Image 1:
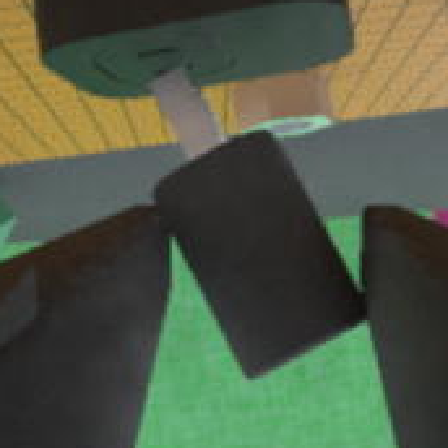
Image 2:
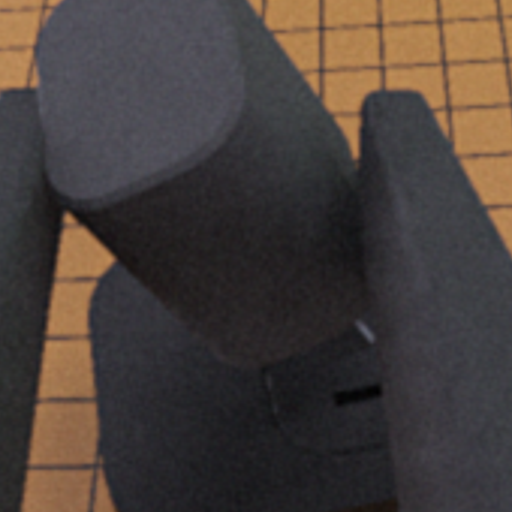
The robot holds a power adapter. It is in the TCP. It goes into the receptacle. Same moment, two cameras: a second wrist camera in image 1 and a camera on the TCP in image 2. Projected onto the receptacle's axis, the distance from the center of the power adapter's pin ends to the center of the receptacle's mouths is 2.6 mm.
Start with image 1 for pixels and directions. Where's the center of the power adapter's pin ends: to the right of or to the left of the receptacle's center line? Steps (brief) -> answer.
Leading end at (173, 81), receptacle at (165, 61)
Gap along the axis ≈ 2.6 mm
Pushed straight in, it lands at (171, 67)
Its miss has a component of 4.6 px right
Scale that way ≈ 5.81 px/mm
Offset = 4.6 / 5.81 = 0.8 mm
Answer: Right

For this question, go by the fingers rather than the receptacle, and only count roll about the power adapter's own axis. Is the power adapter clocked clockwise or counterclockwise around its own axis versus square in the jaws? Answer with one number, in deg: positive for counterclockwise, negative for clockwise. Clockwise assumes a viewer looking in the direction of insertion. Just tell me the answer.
9

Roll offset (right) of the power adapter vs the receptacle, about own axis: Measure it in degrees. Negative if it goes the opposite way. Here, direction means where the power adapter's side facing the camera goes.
1

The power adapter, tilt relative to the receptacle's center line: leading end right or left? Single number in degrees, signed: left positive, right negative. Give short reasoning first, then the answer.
Leading end at (173, 81)
50 mm back along its center line: (307, 337)
If it were straight, that would be at (211, 367)
The difference has a component of 98.6 px right
At about 5.91 px/mm, that's 98.6 / 5.91 = 16.7 mm
Its tail end leans asin(16.7 / 50) = 20° that way, so its leading end points left
Answer: 20

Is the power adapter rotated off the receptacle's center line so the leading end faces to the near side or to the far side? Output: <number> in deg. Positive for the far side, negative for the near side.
5

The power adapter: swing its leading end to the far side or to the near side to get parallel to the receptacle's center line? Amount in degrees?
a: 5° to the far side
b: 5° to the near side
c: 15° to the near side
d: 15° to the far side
b

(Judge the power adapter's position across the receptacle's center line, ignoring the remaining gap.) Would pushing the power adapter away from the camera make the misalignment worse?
Yes
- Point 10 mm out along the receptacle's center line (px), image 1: (173, 118)
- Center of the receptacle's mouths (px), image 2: (348, 350)
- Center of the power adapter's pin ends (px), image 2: (340, 308)
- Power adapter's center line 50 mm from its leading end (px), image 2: (140, 75)
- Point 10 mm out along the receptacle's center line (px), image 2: (342, 302)
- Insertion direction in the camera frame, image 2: [0.14, 0.73, 0.67]
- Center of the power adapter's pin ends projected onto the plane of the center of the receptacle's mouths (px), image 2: (342, 320)
